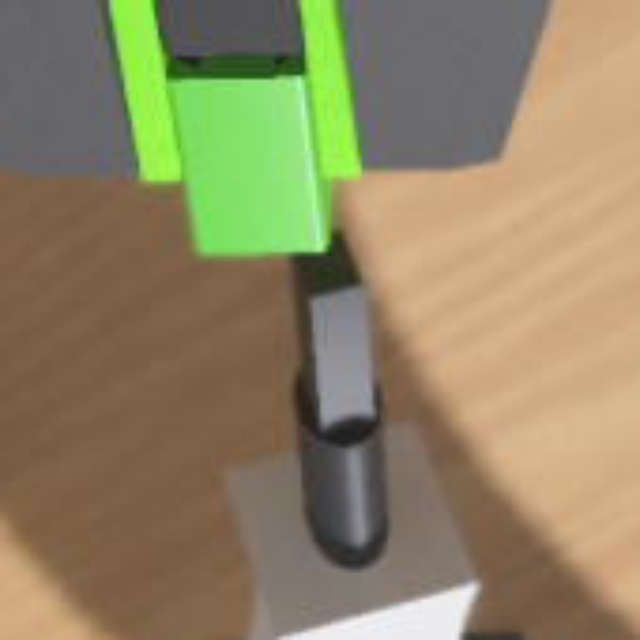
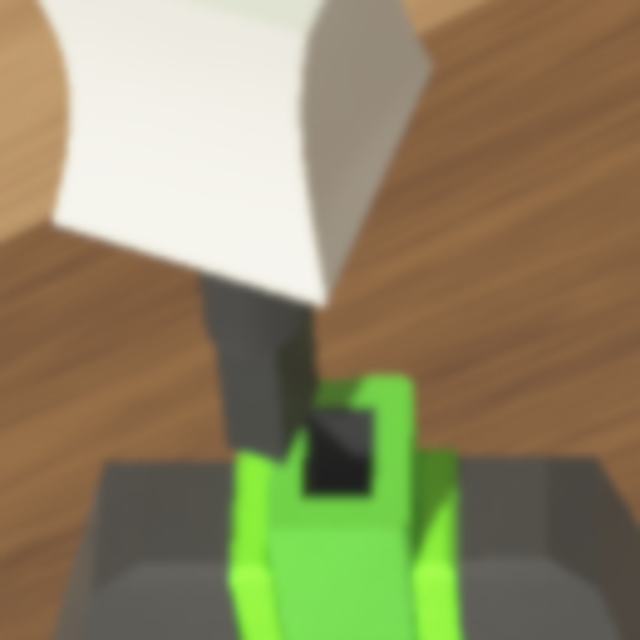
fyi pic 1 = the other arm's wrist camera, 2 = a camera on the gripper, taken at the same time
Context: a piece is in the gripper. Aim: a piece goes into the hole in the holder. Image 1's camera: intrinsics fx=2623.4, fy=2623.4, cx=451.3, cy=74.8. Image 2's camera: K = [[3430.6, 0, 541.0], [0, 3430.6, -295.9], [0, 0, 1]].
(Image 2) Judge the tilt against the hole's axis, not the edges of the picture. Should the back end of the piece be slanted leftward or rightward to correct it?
It should be slanted leftward.
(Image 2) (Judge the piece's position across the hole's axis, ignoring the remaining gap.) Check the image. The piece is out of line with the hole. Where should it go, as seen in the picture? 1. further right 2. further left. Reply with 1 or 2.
1
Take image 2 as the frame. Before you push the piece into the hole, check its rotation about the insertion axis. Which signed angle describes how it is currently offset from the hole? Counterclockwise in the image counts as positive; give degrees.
-19°
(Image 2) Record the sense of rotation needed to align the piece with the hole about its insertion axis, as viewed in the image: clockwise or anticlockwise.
anticlockwise
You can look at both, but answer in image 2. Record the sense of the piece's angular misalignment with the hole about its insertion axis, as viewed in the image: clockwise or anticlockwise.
clockwise
